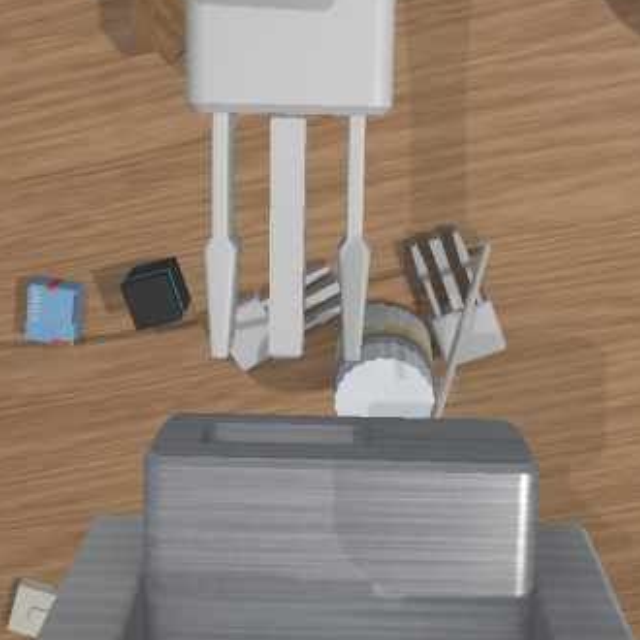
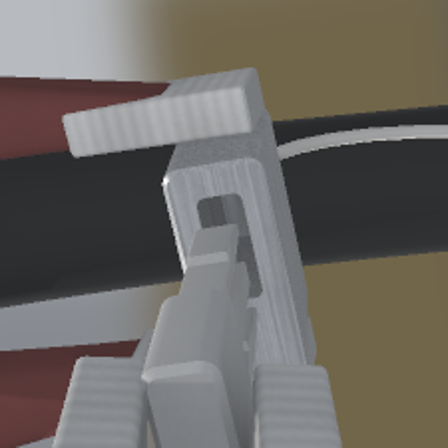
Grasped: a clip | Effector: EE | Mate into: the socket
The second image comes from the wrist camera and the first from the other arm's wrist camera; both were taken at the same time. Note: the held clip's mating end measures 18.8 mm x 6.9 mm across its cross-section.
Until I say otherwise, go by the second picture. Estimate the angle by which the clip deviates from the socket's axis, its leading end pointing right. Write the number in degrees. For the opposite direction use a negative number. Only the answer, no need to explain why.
0
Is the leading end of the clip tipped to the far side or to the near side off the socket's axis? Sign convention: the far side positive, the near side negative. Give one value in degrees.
0
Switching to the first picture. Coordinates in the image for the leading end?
[286, 351]
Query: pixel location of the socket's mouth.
[286, 434]
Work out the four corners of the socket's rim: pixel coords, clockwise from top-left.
[207, 422], [369, 426], [371, 447], [197, 443]
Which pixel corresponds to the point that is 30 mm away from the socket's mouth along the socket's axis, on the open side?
[289, 179]
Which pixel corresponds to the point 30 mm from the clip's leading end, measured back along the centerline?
[290, 91]
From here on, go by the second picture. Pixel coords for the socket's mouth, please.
[230, 248]
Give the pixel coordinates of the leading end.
[226, 273]
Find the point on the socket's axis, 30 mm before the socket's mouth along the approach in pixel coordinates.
[215, 336]
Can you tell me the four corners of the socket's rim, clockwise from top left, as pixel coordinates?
[195, 199], [240, 192], [264, 296], [219, 303]
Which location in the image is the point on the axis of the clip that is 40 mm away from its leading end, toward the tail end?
[202, 417]
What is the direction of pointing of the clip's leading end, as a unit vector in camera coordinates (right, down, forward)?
[0.10, -0.26, 0.96]
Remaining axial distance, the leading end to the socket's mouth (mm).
9.9 mm
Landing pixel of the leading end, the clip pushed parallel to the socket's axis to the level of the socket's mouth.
[231, 248]
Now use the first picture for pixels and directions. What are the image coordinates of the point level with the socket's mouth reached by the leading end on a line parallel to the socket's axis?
[285, 433]
